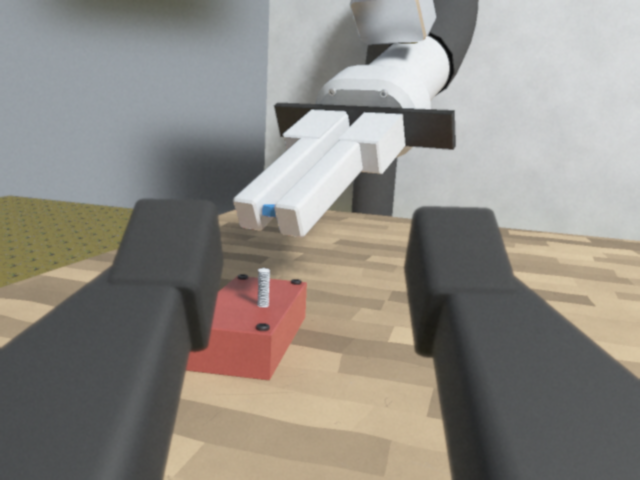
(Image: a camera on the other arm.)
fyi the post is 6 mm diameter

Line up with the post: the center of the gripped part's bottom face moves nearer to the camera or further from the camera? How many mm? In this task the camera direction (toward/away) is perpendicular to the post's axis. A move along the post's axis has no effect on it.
Further, 6 mm
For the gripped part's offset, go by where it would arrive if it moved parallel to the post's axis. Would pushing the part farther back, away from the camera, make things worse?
No
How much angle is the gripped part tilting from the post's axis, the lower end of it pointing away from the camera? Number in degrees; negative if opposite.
-1
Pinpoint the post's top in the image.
(263, 270)
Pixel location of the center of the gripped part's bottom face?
(272, 215)
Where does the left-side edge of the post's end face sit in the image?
(258, 269)
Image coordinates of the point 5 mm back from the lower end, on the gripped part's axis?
(273, 205)
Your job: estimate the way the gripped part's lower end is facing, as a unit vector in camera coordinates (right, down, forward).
[-0.08, 0.98, 0.18]
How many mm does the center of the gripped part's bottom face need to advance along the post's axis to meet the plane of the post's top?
29 mm
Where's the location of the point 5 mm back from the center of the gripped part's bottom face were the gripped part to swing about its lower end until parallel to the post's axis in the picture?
(272, 205)
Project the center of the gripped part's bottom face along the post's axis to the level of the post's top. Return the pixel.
(270, 273)
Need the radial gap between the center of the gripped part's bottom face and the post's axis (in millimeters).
7 mm
